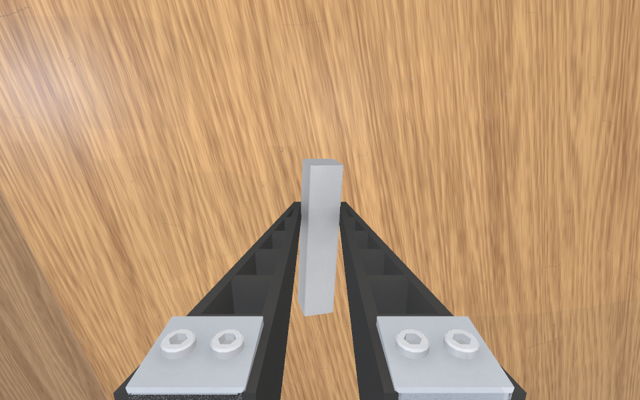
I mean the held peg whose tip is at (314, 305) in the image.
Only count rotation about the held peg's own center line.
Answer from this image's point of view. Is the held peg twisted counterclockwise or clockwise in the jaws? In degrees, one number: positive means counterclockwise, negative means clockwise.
+17
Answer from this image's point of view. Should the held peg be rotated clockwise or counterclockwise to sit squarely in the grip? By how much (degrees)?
Clockwise, 17 deg
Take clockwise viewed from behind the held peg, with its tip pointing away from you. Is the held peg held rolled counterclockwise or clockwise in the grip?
Counterclockwise
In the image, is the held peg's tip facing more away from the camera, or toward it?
Away
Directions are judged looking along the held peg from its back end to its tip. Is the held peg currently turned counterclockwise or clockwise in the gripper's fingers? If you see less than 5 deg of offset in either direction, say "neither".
Counterclockwise
